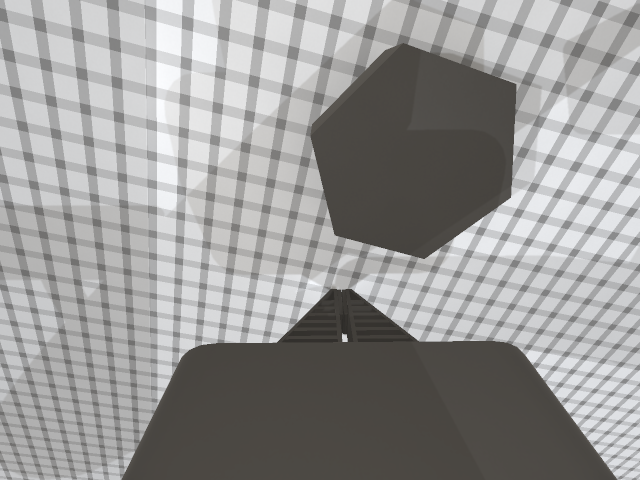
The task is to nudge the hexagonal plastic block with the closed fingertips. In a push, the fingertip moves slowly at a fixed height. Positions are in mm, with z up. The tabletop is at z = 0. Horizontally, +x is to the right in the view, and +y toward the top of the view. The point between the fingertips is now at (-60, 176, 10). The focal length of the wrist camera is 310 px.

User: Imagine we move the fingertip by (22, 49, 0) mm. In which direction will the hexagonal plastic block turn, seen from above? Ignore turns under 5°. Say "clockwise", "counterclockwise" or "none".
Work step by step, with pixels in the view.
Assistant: The push goes from (340, 299) to (396, 208).
In the view, it goes mostly up.
The center of mass is at (405, 158).
The push's line passes right of the center of mass.
Pushing up, right of the center of mass, turns it counterclockwise.
Answer: counterclockwise
